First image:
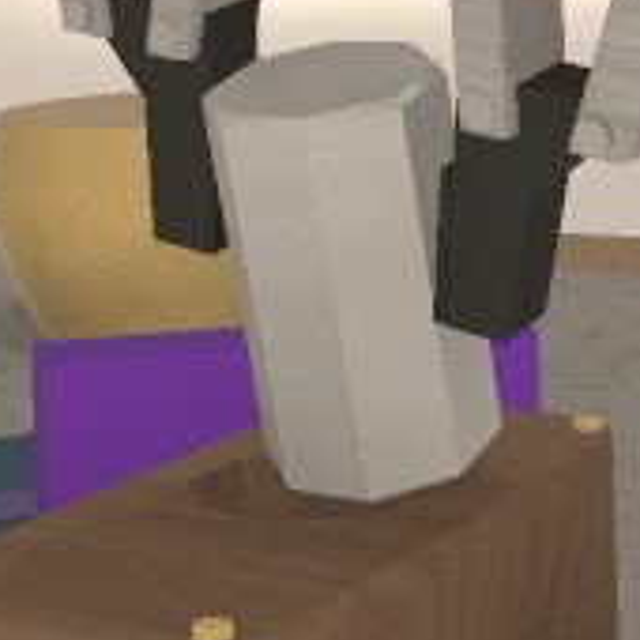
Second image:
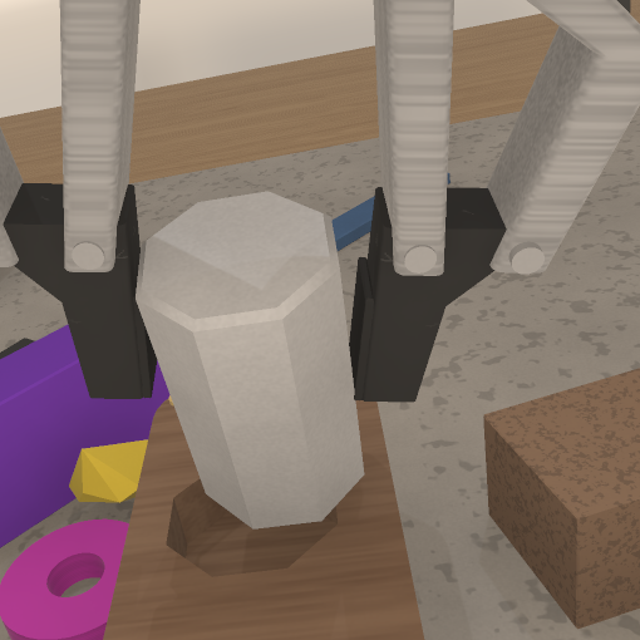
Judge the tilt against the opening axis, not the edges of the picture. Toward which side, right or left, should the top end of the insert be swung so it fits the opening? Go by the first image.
right

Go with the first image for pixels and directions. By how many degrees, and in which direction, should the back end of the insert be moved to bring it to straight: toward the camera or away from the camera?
14°, away from the camera

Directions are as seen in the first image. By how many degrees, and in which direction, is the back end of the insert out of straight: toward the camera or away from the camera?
14°, toward the camera

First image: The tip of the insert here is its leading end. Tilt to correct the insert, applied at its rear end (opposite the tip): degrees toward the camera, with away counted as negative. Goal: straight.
-14°

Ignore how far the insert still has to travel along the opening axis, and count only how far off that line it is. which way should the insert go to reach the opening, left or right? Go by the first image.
left

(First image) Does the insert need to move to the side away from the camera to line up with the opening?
No
